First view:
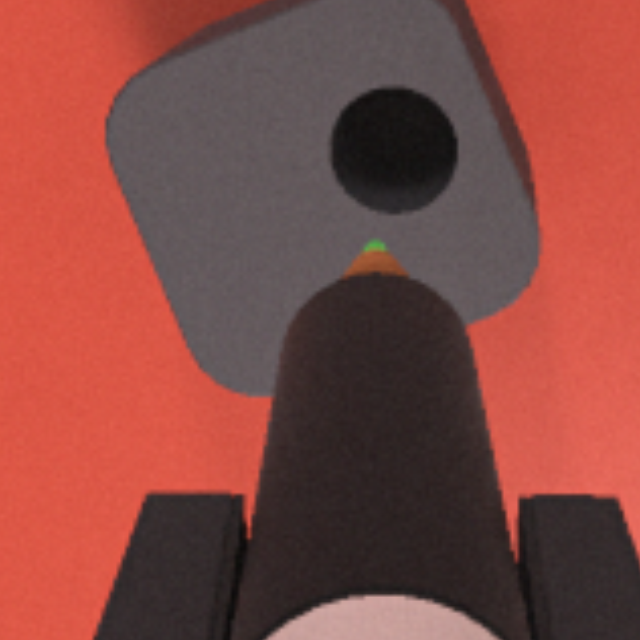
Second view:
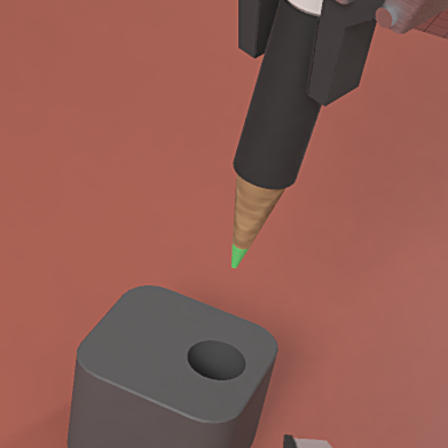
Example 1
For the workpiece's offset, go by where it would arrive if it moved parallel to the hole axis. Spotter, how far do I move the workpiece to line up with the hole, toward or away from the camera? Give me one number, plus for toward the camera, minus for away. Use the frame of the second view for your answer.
-2.0 mm
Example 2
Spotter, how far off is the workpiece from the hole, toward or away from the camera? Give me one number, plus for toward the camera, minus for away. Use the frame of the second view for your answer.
+2.0 mm
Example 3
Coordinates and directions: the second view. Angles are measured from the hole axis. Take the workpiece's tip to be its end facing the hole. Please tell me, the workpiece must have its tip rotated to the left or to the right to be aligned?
To the right.
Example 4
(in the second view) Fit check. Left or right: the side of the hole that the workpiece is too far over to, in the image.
Left
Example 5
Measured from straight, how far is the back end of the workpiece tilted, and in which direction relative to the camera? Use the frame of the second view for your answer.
2.9°, toward the camera
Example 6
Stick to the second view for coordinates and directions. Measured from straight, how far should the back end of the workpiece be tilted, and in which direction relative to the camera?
2.9°, away from the camera
